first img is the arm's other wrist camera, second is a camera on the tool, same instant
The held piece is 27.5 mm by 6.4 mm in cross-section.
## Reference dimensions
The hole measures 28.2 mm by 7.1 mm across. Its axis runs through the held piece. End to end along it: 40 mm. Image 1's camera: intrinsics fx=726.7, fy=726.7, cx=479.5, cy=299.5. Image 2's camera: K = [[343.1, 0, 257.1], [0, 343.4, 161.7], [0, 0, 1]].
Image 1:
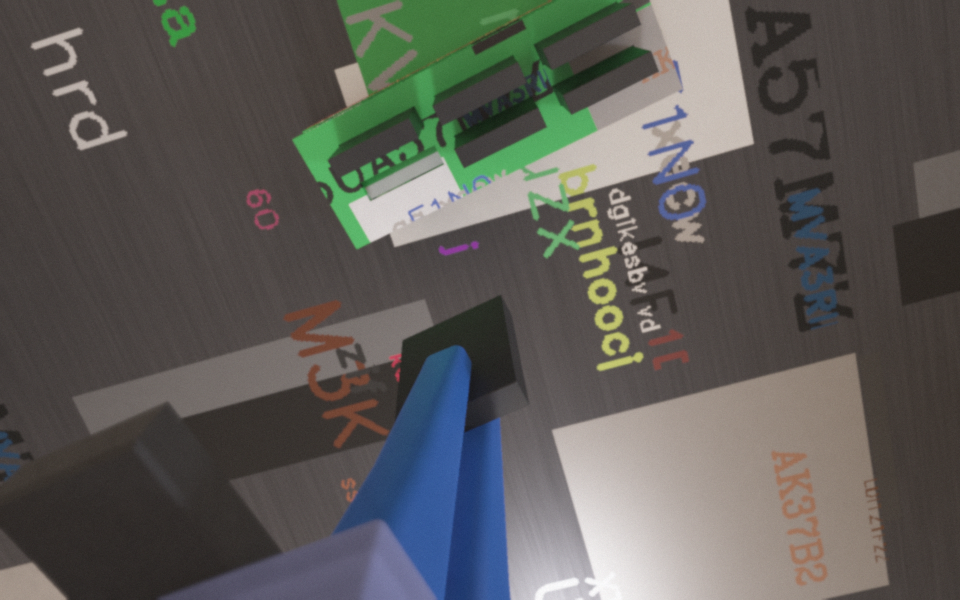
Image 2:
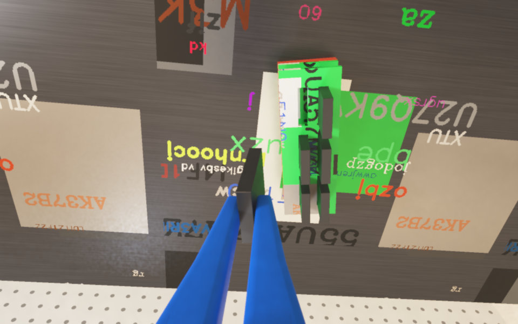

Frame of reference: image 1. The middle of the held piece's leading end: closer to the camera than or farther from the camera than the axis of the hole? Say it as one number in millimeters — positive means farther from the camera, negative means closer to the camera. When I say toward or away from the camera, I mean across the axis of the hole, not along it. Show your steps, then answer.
Image 1: leading end at (456, 327), hole at (401, 173)
Image 2: leading end at (257, 171), hole at (302, 107)
Let g be the gap along the axis, d the offset away from image 1's camera, and s the offset to the right in image 1
s ≈ 22.4 mm
In image 1 it looks 30.7 mm out along the axis: 0.23 g + 0.95 d - 0.19 s = 30.7
In image 2 it looks 27.8 mm out along the axis: 0.35 g - 0.67 d + 0.65 s = 27.8
Solving: g = 74.0 mm, d = 18.9 mm
Answer: 18.9
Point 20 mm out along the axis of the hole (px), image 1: (396, 187)
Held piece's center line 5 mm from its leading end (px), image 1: (457, 336)
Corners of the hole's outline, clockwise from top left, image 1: (359, 183), (434, 145), (444, 164), (370, 201)
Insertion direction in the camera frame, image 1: [-0.02, -0.38, 0.93]
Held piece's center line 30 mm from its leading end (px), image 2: (249, 204)
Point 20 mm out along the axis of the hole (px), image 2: (304, 118)
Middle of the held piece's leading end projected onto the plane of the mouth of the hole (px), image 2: (262, 118)
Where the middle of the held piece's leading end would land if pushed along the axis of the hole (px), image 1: (458, 238)

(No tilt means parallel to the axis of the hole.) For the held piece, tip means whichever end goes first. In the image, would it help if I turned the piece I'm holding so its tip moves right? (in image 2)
No

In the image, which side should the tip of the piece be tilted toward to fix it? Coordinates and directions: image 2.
Left
